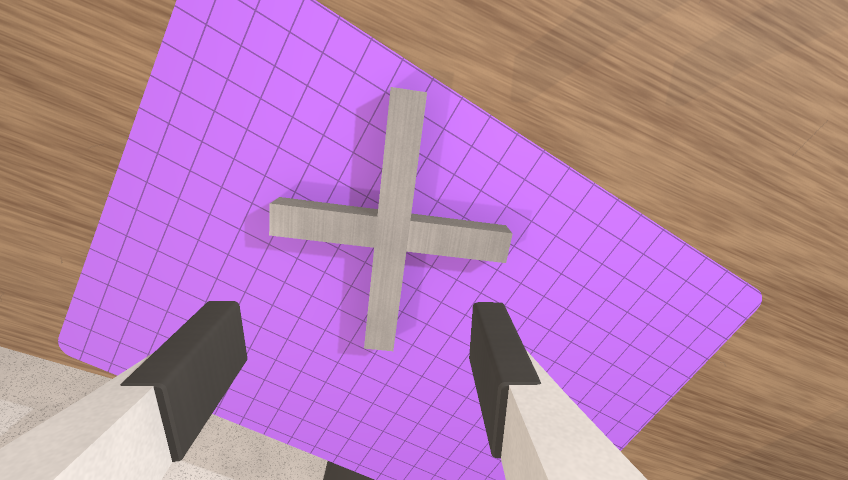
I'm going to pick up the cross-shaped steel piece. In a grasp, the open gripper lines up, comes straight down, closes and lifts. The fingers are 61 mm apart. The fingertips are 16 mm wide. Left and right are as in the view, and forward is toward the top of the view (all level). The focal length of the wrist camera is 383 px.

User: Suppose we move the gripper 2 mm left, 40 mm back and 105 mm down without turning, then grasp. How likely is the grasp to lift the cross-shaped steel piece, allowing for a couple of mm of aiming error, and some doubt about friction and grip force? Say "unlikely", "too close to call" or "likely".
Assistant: likely
